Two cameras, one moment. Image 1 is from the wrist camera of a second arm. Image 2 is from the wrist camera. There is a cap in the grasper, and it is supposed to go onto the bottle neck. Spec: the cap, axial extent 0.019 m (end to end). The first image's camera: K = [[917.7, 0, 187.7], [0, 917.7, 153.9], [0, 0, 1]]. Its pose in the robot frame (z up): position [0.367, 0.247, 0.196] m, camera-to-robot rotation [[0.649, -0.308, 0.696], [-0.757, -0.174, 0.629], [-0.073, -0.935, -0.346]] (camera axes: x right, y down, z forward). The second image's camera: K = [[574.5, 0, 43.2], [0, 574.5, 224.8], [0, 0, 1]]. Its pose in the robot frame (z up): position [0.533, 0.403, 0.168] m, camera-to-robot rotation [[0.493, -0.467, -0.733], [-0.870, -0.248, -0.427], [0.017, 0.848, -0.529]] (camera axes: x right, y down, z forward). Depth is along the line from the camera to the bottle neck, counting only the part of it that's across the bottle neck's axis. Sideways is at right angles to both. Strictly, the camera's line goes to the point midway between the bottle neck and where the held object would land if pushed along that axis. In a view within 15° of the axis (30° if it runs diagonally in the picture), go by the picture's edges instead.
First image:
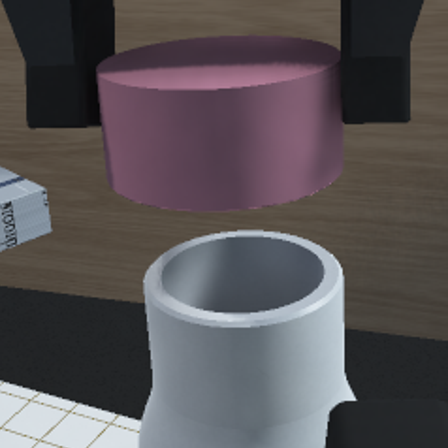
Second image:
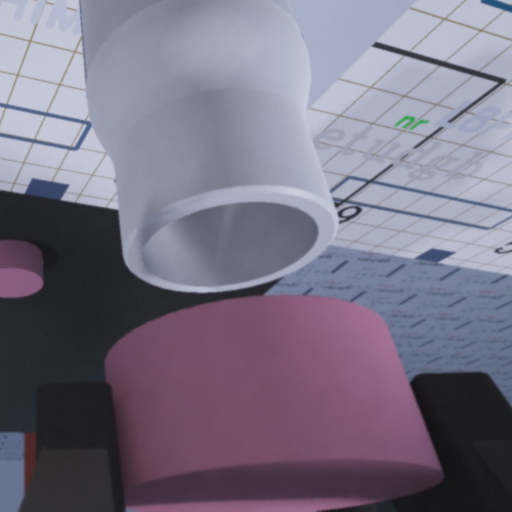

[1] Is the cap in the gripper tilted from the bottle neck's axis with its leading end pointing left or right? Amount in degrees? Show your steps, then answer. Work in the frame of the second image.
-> Leading end at (238, 355)
10 mm back along its center line: (253, 425)
If it were straight, that would be at (253, 426)
The difference has a component of 1.0 px right
At about 7.69 px/mm, that's 1.0 / 7.69 = 0.1 mm
Its tail end leans asin(0.1 / 10) = 1° that way, so its leading end points left
Answer: 1° left

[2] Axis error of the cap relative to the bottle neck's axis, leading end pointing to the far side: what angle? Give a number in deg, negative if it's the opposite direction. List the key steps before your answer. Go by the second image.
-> Leading end at (238, 355)
10 mm back along its center line: (253, 425)
If it were straight, that would be at (253, 426)
The difference has a component of 0.6 px to the near side
At about 1.6 px/mm, that's 0.6 / 1.6 = 0.4 mm
Its tail end leans asin(0.4 / 10) = 2° that way, so its leading end points to the far side
Answer: 2

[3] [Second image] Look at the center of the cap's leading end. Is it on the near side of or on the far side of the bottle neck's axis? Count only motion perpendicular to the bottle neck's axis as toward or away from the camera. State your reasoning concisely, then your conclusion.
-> The second image: leading end at (238, 355), bottle neck at (227, 249)
The first image: leading end at (224, 168), bottle neck at (242, 271)
Let g be the gap along the axis, d the offset away from the second image's camera, and s the offset to the right in the second image
s ≈ -1.6 mm
In the second image it looks 15.4 mm out along the axis: 0.89 g + 0.46 d = 15.4
In the first image it looks 17.0 mm out along the axis: 0.88 g - 0.46 d + 0.09 s = 17.0
Solving: g = 18.4 mm, d = -2.1 mm
Answer: near side

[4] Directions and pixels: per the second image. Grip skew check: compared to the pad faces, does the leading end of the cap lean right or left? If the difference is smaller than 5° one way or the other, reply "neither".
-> neither

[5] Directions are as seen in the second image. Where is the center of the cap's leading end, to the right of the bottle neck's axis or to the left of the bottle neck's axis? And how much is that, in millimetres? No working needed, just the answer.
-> 1.6 mm left
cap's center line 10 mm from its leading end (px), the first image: (221, 110)
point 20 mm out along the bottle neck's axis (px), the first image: (235, 162)
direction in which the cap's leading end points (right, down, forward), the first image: [0.07, 0.95, 0.31]
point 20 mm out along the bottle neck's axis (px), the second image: (253, 368)
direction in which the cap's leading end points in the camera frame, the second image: [-0.02, -0.83, 0.56]
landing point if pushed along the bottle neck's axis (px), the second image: (216, 245)
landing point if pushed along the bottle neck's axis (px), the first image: (230, 267)
